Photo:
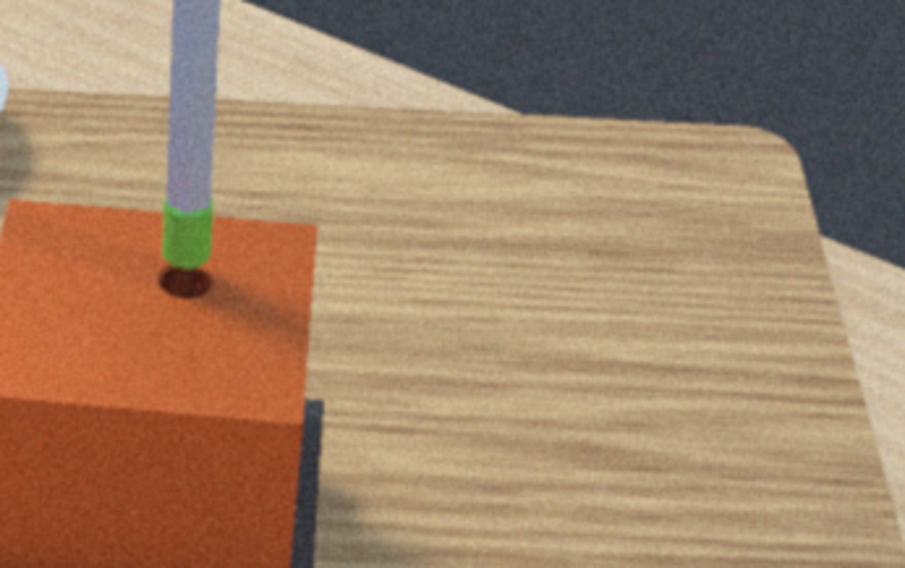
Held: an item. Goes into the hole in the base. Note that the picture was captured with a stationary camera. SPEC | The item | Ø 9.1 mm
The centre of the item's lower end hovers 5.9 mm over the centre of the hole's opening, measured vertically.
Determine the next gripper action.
It's lined up and straight, so push it straight in.

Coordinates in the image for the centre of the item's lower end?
[186, 256]

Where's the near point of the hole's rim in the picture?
[184, 296]

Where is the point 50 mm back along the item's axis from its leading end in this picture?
[195, 35]

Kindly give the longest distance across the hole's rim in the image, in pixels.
51 px

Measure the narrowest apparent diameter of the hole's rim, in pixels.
33 px

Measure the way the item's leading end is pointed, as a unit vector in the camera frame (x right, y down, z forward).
[-0.02, 0.78, 0.63]

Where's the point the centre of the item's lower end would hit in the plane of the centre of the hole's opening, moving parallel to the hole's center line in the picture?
[185, 279]

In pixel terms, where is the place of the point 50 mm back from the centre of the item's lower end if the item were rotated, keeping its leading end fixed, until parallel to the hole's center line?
[195, 35]
